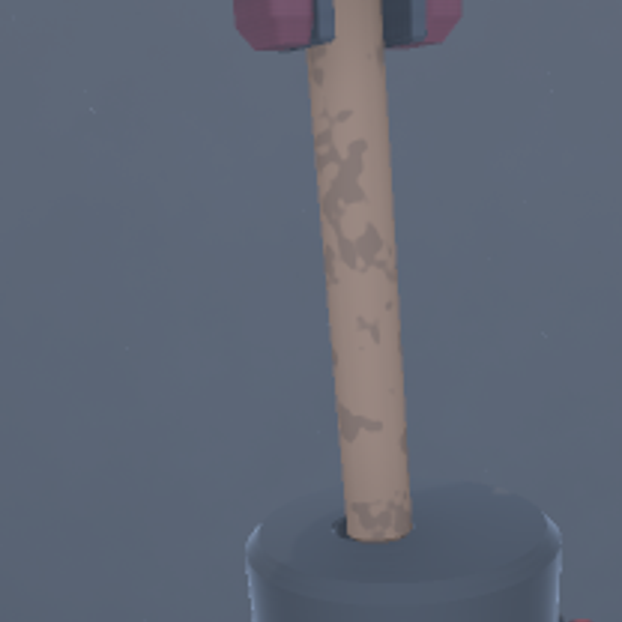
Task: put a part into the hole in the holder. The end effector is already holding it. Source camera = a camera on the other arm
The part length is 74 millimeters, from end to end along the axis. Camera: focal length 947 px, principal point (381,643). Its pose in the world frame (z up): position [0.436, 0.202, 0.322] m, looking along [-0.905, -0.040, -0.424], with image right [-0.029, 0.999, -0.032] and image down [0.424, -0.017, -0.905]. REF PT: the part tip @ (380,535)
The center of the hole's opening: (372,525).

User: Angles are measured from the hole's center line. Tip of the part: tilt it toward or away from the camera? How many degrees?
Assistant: Away, 6°
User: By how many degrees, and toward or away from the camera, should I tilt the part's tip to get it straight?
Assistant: 6 degrees, away from the camera.
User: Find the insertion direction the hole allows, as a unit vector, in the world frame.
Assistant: [-0.06, 0.01, -1.00]
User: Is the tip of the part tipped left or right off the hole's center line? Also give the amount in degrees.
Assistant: Right, 1°
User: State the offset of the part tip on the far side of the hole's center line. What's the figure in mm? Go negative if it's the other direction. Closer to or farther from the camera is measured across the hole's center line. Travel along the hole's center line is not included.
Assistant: -4.6
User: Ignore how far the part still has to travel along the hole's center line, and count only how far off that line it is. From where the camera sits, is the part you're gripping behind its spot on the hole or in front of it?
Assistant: In front
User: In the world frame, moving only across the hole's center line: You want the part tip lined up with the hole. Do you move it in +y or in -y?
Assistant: -y
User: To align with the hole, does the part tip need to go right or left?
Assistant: Left
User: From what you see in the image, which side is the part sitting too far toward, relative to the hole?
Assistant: The right
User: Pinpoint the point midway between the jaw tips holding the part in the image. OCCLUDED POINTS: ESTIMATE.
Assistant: (348,46)
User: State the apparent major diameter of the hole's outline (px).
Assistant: 77 px
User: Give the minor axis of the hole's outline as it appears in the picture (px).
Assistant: 28 px
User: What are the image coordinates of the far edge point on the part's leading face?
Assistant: (379,528)
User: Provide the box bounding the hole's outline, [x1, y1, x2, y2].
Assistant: [334, 512, 410, 540]
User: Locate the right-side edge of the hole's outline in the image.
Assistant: (411,523)
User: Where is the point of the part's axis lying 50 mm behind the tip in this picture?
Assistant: (345,57)
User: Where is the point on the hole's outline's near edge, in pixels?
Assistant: (373,540)
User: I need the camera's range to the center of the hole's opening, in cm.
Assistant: 12.0 cm
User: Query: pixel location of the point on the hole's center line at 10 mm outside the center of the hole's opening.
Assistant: (368,448)
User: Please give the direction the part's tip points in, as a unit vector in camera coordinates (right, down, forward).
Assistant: [0.07, 0.92, 0.38]
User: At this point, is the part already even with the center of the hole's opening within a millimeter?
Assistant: Yes
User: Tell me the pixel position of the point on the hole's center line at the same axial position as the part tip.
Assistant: (372,522)
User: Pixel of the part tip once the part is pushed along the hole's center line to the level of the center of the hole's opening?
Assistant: (380,539)
